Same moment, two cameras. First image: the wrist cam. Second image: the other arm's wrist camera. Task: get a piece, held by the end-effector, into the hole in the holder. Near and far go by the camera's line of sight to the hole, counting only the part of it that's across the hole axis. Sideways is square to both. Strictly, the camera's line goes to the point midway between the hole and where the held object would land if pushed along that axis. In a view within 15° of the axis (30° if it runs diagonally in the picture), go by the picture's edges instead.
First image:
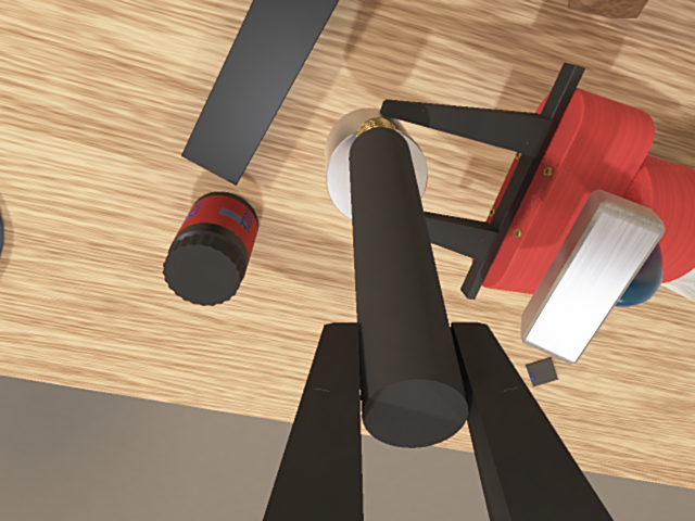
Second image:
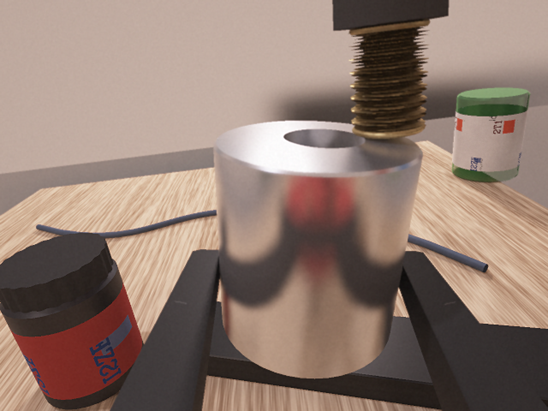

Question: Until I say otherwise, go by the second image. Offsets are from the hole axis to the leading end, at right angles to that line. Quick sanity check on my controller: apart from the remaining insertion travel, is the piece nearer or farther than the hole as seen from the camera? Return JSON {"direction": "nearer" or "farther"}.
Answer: {"direction": "farther"}
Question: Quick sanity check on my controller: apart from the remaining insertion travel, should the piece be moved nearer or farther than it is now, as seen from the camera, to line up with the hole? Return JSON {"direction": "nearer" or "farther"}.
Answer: {"direction": "nearer"}
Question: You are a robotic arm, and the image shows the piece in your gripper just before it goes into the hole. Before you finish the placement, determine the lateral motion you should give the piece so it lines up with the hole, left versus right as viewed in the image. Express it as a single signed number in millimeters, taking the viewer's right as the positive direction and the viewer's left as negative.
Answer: -13 mm
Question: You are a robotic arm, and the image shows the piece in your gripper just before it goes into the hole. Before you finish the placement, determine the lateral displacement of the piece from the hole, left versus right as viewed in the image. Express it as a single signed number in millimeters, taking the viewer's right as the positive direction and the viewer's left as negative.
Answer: +13 mm
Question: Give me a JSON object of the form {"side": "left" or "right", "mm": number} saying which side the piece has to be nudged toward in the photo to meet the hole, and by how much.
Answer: {"side": "left", "mm": 13}
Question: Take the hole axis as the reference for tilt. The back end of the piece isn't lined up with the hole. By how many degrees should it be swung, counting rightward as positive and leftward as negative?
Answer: +7°
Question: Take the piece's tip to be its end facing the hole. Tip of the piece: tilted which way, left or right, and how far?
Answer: 7° to the right
